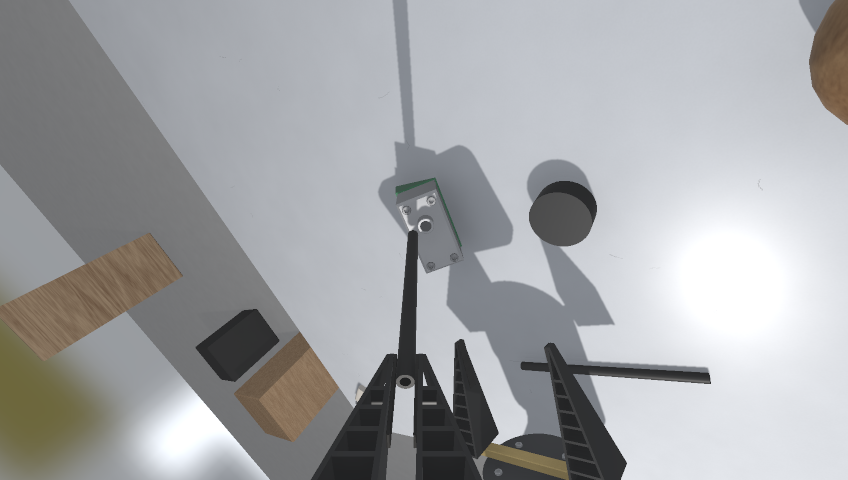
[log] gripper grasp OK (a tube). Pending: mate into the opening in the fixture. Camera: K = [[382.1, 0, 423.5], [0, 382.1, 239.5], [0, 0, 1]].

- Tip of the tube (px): (413, 234)
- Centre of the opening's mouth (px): (425, 226)
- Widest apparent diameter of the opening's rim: 11 px
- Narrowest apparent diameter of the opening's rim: 11 px
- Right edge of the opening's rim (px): (431, 226)
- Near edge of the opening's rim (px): (425, 221)
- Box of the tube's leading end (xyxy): [407, 230, 418, 239]
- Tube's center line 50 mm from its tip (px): (411, 272)
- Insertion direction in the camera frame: [-0.02, -0.38, 0.93]
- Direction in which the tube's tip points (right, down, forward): [-0.01, -0.41, 0.91]
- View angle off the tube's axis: 23°
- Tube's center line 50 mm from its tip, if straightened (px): (412, 269)
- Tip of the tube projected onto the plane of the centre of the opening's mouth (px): (413, 234)

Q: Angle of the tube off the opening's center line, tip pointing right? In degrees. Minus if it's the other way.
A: +1

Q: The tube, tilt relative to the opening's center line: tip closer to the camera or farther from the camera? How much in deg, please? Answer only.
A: Closer, 2°

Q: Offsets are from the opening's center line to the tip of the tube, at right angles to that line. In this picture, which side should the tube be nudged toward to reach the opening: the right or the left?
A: It should be nudged toward the right.

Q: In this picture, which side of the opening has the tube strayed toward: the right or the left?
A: It has strayed toward the left.

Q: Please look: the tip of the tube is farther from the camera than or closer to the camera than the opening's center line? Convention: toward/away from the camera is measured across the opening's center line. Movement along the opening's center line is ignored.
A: Farther

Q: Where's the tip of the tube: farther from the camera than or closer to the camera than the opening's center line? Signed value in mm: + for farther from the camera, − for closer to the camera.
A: +5.6
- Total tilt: 2°
